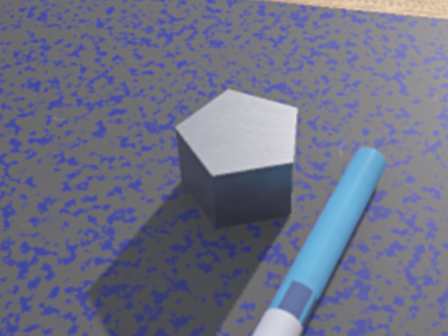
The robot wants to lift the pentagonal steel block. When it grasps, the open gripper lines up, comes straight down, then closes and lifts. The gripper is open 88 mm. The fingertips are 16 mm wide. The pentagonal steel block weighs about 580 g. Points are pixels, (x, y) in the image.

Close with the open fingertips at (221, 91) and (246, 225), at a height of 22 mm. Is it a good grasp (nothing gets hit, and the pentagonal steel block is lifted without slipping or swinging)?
Yes
